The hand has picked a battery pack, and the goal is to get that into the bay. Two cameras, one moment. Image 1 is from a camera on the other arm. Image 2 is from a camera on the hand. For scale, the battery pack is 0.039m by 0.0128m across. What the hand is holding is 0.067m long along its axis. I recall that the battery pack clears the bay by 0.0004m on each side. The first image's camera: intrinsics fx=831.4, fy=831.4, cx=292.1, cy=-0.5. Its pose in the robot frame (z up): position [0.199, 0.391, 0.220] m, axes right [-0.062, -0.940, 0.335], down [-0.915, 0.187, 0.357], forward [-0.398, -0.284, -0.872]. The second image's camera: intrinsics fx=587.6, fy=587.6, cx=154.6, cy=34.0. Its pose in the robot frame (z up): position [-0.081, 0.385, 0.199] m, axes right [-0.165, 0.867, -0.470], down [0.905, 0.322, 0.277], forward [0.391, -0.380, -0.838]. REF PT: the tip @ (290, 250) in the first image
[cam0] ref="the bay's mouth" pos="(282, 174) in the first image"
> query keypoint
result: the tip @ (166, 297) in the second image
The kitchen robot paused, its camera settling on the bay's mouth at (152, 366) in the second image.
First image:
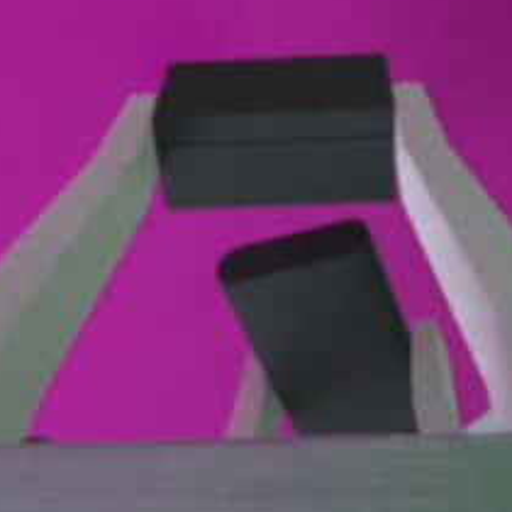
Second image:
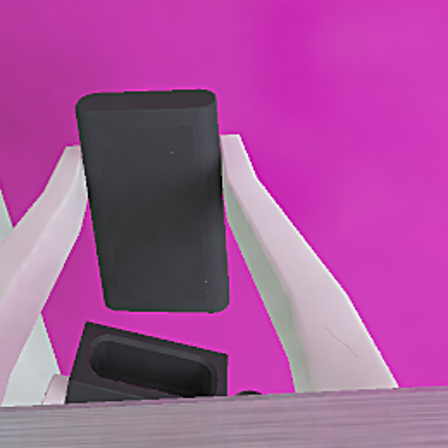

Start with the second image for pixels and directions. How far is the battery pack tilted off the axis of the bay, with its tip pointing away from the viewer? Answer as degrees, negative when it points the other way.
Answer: -1

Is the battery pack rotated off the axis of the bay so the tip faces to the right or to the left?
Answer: Right

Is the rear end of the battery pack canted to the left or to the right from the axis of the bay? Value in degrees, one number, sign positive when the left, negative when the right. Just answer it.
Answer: 15

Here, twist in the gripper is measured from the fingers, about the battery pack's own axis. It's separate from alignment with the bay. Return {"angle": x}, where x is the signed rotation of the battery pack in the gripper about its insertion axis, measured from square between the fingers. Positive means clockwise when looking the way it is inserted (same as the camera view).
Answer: {"angle": 6}

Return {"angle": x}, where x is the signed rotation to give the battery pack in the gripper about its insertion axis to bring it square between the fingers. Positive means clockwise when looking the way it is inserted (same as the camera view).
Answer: {"angle": -6}

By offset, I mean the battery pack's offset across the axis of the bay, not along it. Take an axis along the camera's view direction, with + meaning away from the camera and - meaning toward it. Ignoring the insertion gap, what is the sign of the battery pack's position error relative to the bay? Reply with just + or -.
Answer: +

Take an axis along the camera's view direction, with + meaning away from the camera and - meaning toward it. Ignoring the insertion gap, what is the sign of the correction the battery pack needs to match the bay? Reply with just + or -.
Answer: -
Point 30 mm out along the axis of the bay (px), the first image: (290, 277)
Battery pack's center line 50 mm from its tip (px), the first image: (352, 385)
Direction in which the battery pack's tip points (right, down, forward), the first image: [-0.33, -0.85, -0.42]
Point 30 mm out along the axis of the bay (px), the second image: (168, 296)
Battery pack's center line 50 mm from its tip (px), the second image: (151, 155)
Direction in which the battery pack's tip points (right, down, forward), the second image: [0.09, 0.94, 0.31]
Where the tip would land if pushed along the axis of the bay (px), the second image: (153, 355)
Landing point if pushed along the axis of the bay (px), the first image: (283, 163)
